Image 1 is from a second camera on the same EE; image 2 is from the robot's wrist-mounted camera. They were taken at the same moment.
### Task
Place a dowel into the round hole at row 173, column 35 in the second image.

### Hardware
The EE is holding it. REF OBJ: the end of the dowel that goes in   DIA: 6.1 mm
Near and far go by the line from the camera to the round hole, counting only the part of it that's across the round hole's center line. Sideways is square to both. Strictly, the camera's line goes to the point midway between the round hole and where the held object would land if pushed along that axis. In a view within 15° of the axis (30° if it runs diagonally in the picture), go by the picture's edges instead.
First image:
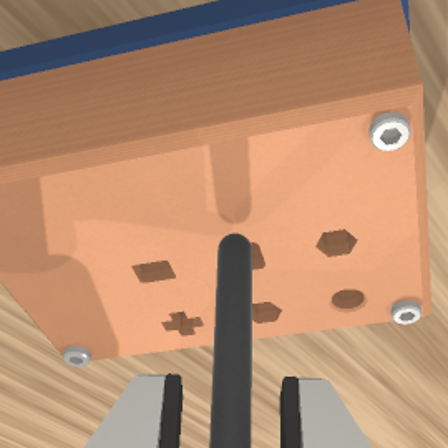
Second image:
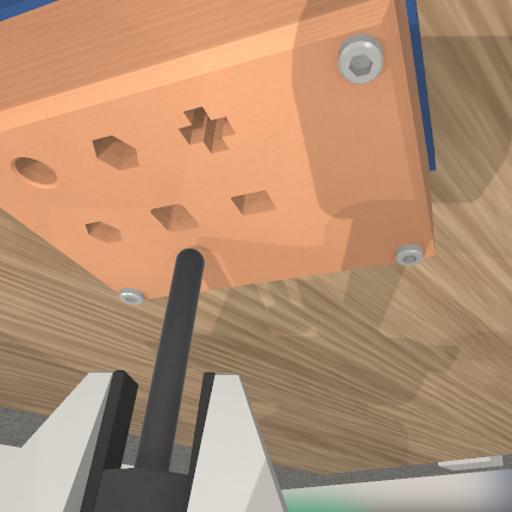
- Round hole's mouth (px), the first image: [348, 301]
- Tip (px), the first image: [235, 237]
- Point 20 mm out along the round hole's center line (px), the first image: [357, 385]
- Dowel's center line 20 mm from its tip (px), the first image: [233, 332]
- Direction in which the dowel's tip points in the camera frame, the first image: [0.01, -0.81, 0.58]
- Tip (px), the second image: [192, 251]
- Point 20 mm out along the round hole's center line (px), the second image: [3, 265]
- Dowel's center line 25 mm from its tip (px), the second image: [173, 353]
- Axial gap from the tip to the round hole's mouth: 2 mm
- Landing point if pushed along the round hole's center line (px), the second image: [193, 242]
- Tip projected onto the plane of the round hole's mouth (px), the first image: [235, 228]
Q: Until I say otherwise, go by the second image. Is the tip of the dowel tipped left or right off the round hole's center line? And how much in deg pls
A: 1 degree right
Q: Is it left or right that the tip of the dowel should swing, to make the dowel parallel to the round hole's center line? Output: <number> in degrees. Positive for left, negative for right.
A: 1
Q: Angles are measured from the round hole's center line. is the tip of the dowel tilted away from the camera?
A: yes
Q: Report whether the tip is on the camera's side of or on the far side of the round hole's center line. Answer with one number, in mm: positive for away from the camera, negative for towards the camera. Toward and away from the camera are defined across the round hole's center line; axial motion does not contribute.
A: 6
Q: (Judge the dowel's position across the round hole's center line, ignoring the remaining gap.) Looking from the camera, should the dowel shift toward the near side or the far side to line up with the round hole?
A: Near side
